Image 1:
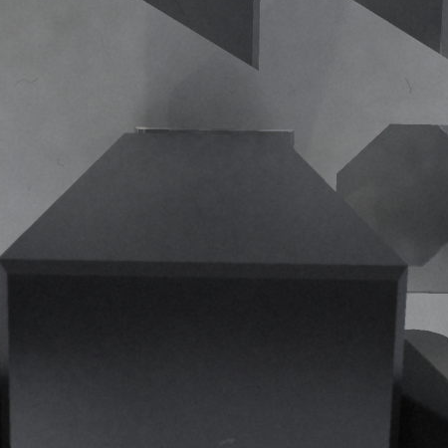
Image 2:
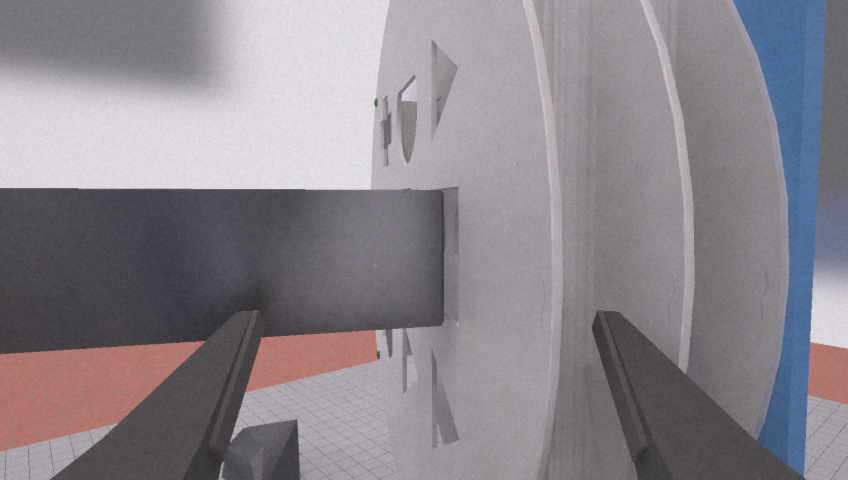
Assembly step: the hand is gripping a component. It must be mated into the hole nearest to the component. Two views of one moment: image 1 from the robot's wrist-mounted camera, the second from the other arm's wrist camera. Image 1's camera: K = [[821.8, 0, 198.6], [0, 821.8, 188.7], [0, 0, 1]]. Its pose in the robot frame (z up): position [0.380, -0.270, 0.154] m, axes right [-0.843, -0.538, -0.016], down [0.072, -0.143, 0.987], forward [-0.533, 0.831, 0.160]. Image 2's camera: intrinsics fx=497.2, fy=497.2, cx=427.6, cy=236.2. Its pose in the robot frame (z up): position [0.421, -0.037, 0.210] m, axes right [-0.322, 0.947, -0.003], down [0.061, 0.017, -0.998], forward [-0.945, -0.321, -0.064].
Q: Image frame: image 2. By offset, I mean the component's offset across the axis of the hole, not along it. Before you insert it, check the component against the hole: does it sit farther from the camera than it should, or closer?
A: Closer
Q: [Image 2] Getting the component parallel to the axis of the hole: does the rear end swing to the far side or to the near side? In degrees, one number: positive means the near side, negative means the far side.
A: 0
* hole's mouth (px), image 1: (213, 206)
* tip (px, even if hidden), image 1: (201, 209)
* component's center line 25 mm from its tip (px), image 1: (201, 229)
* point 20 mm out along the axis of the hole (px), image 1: (214, 221)
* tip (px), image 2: (428, 252)
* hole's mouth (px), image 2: (439, 250)
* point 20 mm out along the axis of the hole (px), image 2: (381, 252)
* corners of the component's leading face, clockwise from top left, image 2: (416, 196), (444, 194), (444, 320), (416, 298)
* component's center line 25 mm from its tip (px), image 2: (353, 254)
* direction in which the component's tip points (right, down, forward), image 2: [0.97, -0.02, 0.24]
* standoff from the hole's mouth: 4.7 mm
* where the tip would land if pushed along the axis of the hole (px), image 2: (442, 251)
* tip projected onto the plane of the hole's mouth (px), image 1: (201, 206)
